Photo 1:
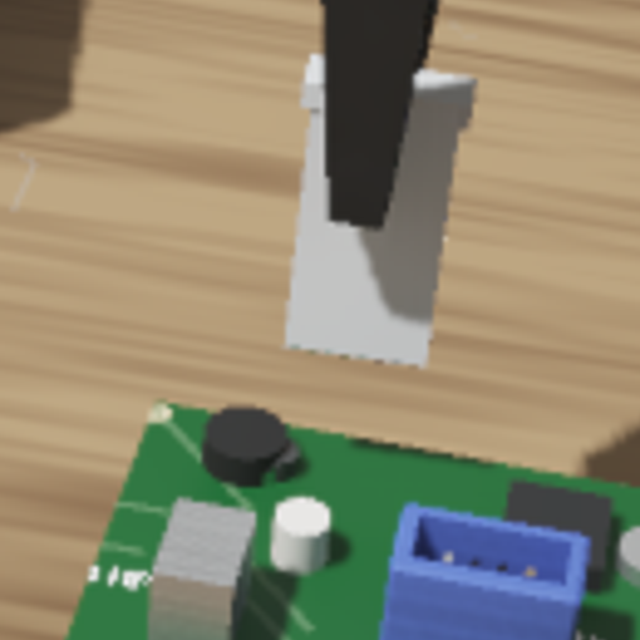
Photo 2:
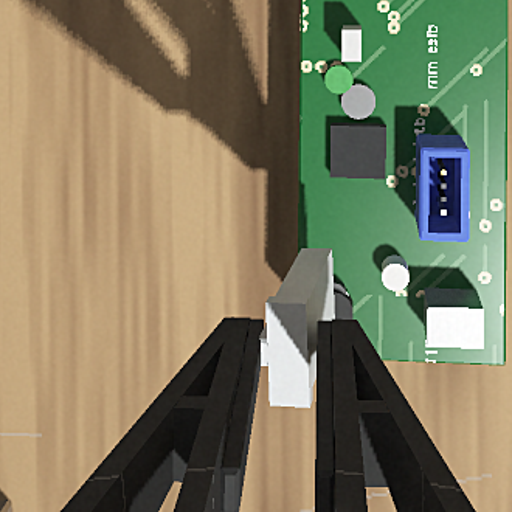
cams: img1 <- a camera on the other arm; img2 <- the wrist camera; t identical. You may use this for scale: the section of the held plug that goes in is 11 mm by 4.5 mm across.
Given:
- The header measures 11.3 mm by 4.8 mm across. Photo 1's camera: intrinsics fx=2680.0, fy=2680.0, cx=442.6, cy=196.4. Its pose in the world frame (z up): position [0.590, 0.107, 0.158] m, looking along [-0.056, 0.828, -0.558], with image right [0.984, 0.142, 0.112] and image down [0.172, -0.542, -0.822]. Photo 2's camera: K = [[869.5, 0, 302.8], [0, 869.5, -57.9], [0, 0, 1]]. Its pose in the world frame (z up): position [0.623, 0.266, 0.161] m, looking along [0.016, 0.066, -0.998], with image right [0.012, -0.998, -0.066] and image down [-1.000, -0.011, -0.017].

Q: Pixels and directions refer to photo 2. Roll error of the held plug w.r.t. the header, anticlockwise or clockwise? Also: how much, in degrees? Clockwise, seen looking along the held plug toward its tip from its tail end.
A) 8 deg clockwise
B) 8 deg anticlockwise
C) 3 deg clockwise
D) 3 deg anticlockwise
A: D

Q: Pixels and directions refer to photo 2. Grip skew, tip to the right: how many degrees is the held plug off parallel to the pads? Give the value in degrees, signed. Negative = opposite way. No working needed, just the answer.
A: +9

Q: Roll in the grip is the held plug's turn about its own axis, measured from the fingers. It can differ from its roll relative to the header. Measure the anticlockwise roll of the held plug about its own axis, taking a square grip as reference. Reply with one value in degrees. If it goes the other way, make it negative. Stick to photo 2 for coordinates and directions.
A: +3

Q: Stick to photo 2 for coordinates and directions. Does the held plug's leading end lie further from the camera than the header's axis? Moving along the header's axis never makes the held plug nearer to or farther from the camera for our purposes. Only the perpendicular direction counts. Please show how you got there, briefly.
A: Photo 2: tip at (318, 285), header at (444, 195)
Photo 1: tip at (357, 345), header at (492, 549)
Let g be the gap along the axis, d the offset away from photo 2's camera, and s the offset to the right in photo 2
s ≈ -19.6 mm
In photo 2 it looks 6.3 mm out along the axis: 0.28 g + 0.93 d + 0.25 s = 6.3
In photo 1 it looks 13.8 mm out along the axis: 0.75 g - 0.04 d - 0.66 s = 13.8
Solving: g = 1.8 mm, d = 11.5 mm
Answer: yes

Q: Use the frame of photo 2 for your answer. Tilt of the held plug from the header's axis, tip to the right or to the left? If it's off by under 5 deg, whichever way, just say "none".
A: right

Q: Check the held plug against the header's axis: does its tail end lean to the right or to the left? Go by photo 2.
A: left
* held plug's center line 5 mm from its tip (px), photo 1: (364, 289)
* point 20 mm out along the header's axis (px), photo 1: (528, 328)
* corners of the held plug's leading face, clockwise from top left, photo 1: (290, 320), (429, 341), (425, 370), (283, 349)
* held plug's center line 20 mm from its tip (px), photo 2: (292, 344)
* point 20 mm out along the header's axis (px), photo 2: (460, 238)
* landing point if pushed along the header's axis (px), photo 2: (319, 280)
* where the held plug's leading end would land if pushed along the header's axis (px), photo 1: (355, 364)

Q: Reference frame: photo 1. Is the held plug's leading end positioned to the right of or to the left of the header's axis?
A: left

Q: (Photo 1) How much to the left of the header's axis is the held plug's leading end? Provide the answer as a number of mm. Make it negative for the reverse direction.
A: +12.1
